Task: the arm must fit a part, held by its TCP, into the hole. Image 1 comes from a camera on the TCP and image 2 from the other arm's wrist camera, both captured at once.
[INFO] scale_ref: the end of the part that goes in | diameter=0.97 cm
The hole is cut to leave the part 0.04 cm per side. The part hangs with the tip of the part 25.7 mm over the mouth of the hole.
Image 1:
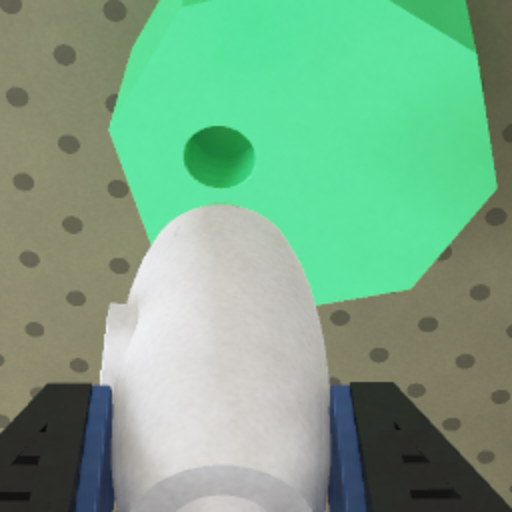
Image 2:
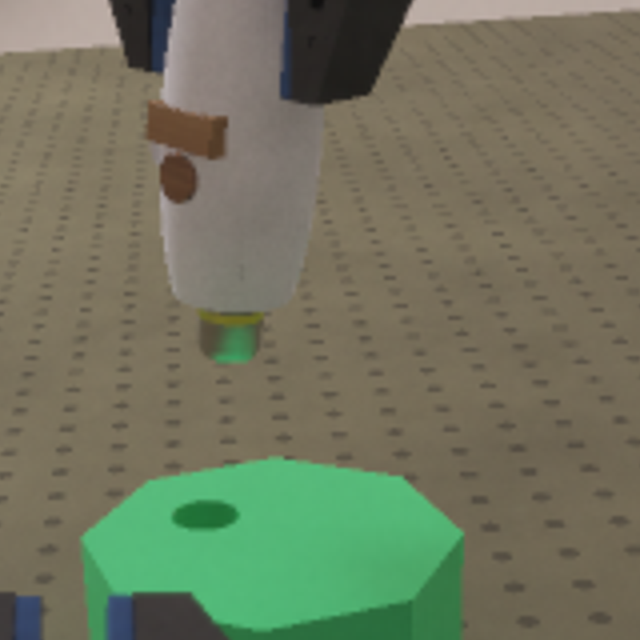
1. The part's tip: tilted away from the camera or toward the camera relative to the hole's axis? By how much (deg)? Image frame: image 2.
0°
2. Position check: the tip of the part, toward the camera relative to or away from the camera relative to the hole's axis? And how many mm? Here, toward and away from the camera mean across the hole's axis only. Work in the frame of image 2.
away, 2.2 mm
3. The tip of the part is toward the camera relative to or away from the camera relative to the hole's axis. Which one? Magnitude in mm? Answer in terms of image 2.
away, 2.2 mm
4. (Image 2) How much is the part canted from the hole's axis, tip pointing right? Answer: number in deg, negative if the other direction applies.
-5
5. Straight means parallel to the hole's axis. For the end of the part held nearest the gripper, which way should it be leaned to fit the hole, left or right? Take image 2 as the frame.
left
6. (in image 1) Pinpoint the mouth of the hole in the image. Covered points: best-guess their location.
(219, 158)
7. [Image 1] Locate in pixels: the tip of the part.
(221, 228)
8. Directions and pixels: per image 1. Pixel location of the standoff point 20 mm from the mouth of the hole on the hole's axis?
(209, 234)
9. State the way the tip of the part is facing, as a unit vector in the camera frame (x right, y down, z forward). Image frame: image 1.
[-0.02, -0.57, 0.82]
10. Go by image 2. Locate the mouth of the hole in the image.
(205, 514)
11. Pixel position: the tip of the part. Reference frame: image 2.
(229, 353)
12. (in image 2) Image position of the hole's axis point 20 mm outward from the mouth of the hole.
(199, 395)
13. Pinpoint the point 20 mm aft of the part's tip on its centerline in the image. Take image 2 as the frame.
(236, 223)
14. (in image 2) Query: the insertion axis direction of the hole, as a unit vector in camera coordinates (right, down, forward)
[0.07, 0.90, 0.43]
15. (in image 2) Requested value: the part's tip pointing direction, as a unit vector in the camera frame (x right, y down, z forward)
[-0.02, 0.90, 0.44]
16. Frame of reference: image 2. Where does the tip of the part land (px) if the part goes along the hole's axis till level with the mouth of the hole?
(235, 507)
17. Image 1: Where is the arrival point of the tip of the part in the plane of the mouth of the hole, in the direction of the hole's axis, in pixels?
(233, 129)
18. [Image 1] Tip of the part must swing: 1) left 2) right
2
